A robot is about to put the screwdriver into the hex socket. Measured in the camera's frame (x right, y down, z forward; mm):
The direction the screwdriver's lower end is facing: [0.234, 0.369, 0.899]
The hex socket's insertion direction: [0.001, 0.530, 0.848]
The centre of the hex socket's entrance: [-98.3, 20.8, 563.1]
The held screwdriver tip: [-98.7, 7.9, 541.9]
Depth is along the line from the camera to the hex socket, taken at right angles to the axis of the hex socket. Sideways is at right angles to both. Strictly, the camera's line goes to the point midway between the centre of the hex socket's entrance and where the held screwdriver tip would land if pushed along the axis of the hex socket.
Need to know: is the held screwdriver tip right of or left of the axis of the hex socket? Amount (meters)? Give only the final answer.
0.0005 m left

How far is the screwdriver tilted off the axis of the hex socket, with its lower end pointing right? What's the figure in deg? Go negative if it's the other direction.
16

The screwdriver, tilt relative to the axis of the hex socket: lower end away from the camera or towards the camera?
away
